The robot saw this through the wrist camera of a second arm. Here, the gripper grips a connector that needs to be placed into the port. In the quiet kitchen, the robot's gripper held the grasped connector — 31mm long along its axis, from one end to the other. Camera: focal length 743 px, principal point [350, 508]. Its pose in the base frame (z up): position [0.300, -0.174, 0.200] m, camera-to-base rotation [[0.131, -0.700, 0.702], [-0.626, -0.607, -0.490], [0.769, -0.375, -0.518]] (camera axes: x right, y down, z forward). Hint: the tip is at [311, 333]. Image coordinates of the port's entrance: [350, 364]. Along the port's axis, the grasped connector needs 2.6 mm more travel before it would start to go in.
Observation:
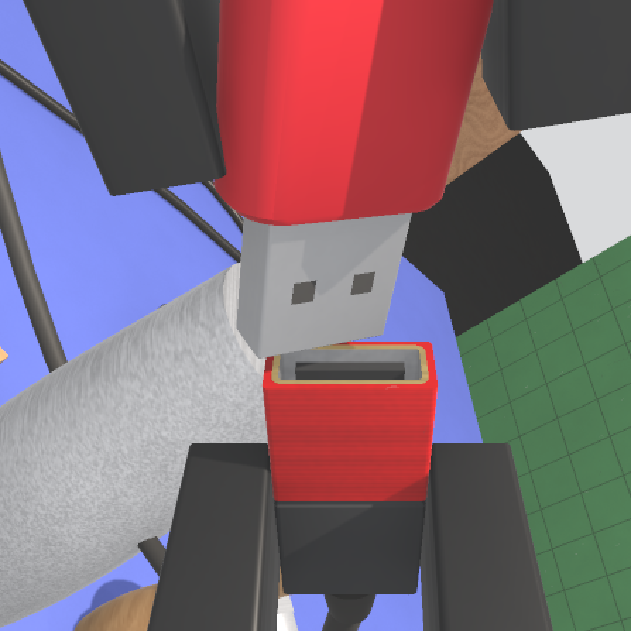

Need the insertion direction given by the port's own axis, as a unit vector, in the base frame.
[0.00, -0.78, -0.63]
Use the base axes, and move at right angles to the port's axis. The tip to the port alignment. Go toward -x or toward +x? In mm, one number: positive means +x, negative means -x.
-0.3
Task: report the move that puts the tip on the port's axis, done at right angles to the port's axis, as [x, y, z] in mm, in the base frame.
[-0.3, -2.1, 2.6]
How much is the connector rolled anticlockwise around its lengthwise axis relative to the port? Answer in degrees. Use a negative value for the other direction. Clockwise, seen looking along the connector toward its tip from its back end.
+30
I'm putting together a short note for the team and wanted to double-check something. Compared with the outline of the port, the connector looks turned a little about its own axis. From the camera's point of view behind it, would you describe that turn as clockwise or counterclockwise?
Counterclockwise
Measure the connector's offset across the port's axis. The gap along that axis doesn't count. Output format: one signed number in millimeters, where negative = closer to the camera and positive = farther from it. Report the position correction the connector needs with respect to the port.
-0.9
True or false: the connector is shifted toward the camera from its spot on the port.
False
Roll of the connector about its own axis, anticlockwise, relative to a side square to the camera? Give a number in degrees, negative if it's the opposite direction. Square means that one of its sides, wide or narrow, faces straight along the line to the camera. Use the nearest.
+32
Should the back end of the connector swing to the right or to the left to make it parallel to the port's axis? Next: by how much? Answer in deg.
10° left
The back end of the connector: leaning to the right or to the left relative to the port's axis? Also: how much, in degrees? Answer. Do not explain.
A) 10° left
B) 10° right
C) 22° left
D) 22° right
B
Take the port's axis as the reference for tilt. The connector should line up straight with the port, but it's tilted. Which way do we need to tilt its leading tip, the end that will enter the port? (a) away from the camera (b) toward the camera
b
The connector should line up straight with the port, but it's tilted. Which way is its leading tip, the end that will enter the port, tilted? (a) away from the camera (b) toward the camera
a
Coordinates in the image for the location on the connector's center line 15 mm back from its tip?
[338, 153]
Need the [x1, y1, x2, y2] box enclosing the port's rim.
[277, 349, 422, 380]
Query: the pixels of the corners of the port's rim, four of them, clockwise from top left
[281, 349], [419, 349], [422, 380], [277, 380]
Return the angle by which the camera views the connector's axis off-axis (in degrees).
56
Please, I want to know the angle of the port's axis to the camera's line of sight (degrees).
56
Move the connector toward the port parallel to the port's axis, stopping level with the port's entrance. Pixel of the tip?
[312, 359]
